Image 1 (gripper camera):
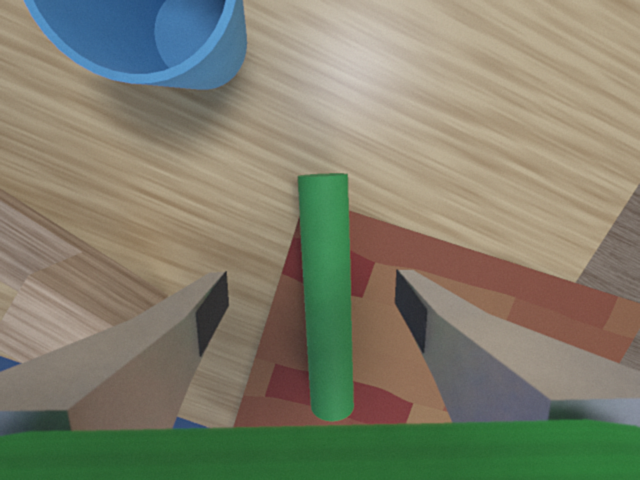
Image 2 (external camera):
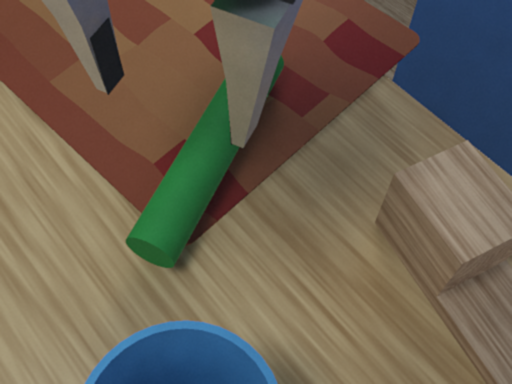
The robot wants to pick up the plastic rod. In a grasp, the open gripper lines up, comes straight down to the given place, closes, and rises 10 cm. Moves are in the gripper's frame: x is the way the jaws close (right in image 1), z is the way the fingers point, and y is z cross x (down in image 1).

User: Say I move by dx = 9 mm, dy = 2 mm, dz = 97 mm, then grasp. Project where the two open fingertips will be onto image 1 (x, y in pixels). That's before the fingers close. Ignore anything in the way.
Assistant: (274, 237) and (374, 236)

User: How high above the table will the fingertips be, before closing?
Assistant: 16 mm

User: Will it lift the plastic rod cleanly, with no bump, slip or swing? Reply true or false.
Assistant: true

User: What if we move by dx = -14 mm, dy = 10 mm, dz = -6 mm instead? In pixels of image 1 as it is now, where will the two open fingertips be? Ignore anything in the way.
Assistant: (189, 318) and (360, 315)

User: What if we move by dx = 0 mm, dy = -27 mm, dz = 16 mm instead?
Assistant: (232, 214) and (389, 213)
